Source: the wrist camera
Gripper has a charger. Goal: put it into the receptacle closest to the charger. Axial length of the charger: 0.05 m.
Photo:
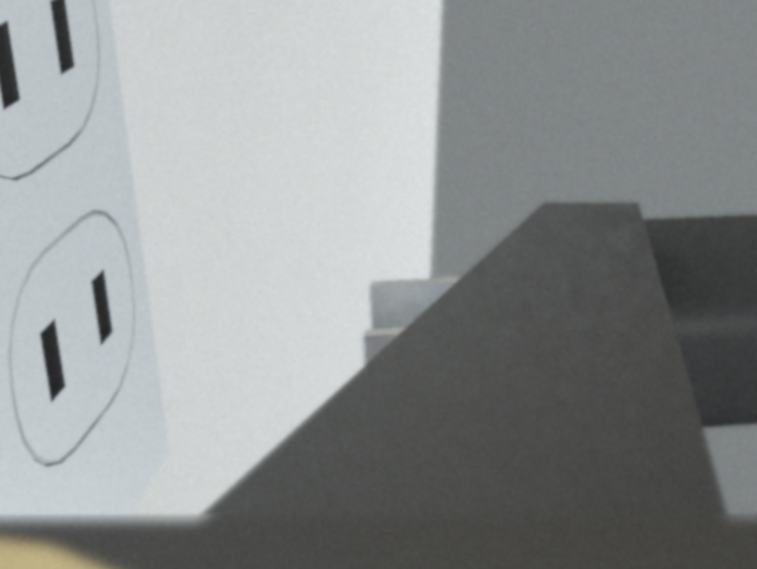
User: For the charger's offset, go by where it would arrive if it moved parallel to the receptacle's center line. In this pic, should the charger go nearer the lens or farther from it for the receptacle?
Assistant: Farther
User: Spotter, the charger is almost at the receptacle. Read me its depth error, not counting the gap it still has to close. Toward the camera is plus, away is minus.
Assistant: +1.5 mm
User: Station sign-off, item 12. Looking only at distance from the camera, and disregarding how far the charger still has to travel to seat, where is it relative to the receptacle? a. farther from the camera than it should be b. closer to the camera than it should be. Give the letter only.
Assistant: b
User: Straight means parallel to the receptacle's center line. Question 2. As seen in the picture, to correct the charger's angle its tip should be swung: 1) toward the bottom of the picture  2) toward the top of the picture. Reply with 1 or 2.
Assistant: 2
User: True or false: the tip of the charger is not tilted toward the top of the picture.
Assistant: True
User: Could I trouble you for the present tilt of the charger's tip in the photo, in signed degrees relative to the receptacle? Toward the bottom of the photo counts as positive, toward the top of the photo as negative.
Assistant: +3°
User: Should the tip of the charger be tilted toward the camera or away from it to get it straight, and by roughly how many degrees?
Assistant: Away from the camera, 9°
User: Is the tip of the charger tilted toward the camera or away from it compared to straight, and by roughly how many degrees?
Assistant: Toward the camera, 9°
